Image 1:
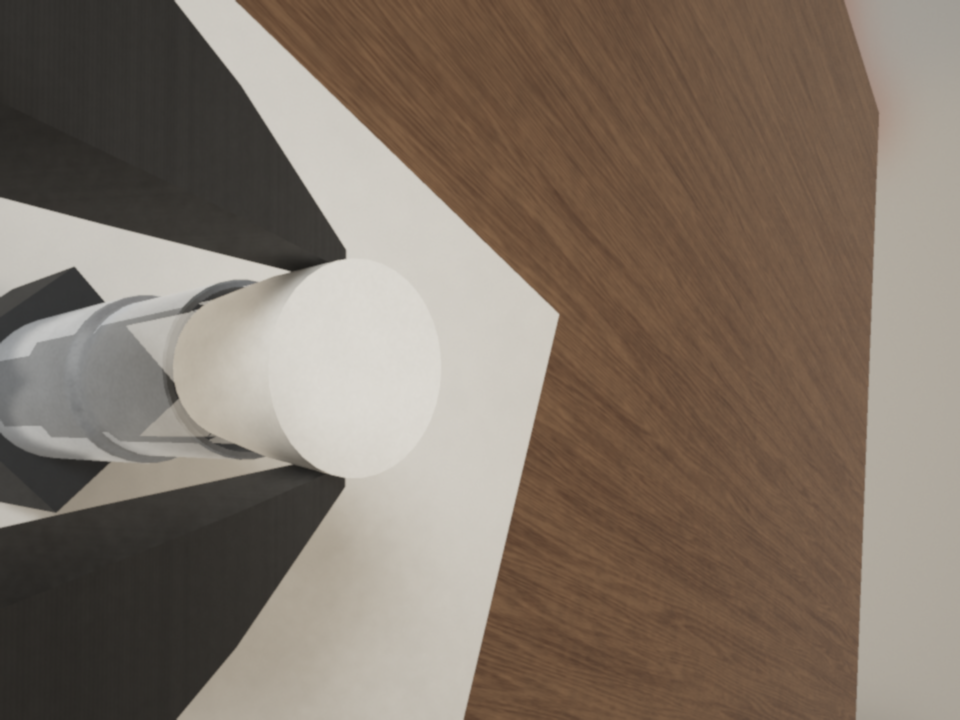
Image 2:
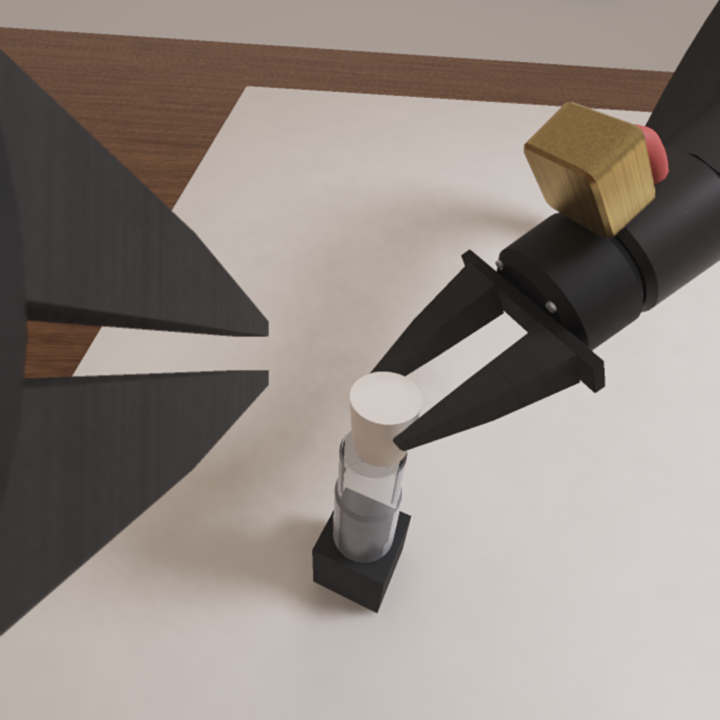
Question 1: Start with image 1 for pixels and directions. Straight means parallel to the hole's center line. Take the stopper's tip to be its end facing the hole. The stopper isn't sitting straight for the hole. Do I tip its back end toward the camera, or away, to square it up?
Away
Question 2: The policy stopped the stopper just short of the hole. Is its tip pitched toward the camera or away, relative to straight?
Its tip is pitched away from the camera.
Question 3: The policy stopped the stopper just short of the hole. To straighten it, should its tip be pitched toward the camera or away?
Its tip should be pitched toward the camera.
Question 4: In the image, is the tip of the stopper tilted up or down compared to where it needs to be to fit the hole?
up
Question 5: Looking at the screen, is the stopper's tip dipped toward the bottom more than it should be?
No
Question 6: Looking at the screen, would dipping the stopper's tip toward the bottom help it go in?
Yes
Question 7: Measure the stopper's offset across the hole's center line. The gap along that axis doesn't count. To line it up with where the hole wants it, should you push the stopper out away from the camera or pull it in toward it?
Push out
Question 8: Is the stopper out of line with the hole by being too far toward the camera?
Yes
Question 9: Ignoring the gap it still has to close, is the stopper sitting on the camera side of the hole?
Yes
